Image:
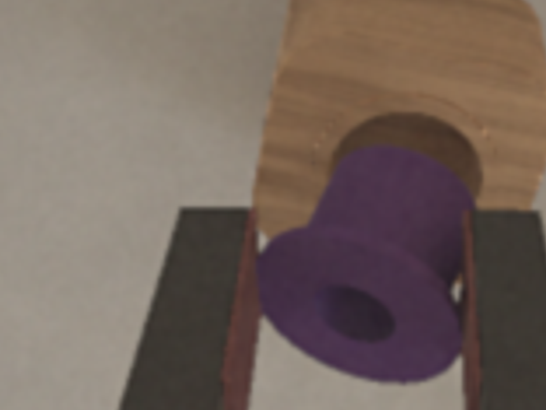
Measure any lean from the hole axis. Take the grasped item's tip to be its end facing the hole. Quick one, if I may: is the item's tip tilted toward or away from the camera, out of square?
Toward
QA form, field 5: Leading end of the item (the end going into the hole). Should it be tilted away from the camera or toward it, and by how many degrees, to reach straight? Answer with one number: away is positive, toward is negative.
13°
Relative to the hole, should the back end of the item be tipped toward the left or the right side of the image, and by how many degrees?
Toward the right side, 19 degrees
